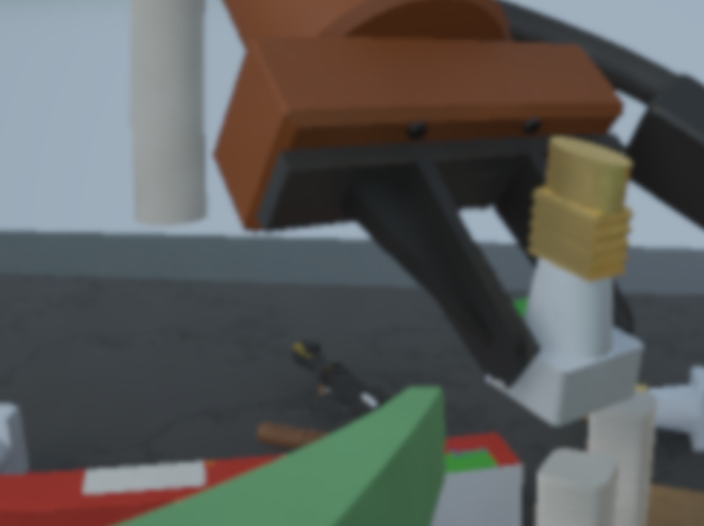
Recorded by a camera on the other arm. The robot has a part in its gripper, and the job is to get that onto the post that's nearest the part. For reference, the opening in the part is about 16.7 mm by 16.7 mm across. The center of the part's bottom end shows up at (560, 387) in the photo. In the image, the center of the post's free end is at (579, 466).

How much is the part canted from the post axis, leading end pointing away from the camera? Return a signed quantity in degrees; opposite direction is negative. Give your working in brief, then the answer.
If it were straight, the part would be seen about 69° from end-on
It's seen about 61° from end-on
Its upper end leans 69 - 61 = 8° toward the camera, so its leading end points away from the camera
Final answer: +8
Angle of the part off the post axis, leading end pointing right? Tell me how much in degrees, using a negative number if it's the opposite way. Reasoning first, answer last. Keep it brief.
Leading end at (560, 387)
50 mm back along its center line: (586, 172)
If it were straight, that would be at (570, 164)
The difference has a component of 17.2 px right
At about 4.84 px/mm, that's 17.2 / 4.84 = 3.6 mm
Its upper end leans asin(3.6 / 50) = 4° that way, so its leading end points left
Final answer: -4
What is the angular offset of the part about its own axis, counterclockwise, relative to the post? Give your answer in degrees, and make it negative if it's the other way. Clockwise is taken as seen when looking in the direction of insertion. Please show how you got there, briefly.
Across its leading end, its midline runs from (525, 365) to (598, 412)
Matched to the post, that would run from (508, 374) to (613, 401)
So it's rolled about 30° clockwise
Final answer: -30
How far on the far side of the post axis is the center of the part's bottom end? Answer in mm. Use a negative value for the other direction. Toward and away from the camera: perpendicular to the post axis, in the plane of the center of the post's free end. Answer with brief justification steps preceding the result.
Leading end at (560, 387), post at (579, 466)
Gap along the axis ≈ 17.1 mm
Pushed straight on, it lands at (557, 456)
Its miss has a component of 9.2 px away from the camera
Scale that way ≈ 1.91 px/mm
Offset = 9.2 / 1.91 = 4.8 mm
Final answer: +4.8
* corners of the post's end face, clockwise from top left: (556, 447), (621, 458), (603, 487), (534, 475)
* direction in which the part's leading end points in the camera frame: [-0.10, 0.92, 0.37]
